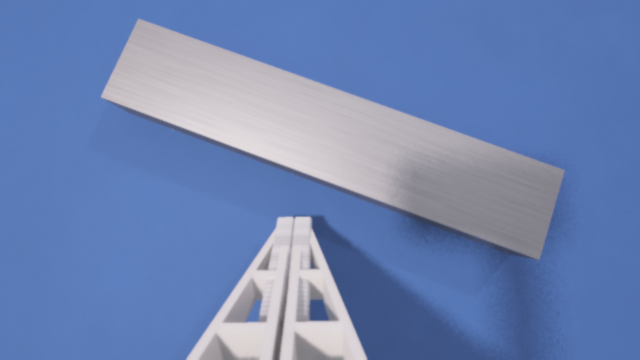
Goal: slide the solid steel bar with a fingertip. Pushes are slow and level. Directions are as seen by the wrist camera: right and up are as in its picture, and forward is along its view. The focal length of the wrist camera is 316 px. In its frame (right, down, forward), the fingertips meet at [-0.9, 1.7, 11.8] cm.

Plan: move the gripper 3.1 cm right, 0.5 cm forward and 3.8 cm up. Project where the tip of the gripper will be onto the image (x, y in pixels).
[374, 126]

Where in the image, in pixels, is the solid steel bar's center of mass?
[327, 139]

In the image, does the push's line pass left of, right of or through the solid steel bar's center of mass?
Right of it

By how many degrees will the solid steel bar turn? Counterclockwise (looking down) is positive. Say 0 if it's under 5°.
20
